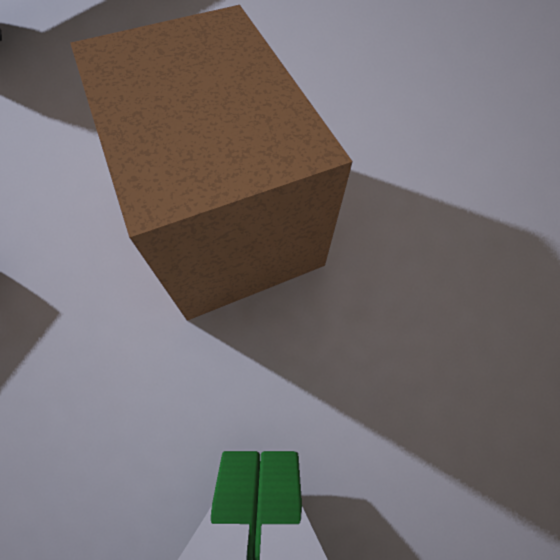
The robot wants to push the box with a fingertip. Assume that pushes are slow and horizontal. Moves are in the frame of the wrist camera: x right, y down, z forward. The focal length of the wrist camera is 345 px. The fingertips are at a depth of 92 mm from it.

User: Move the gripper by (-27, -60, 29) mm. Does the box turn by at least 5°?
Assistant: Yes.

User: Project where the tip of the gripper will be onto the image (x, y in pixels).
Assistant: (187, 247)

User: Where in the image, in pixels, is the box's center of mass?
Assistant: (212, 167)
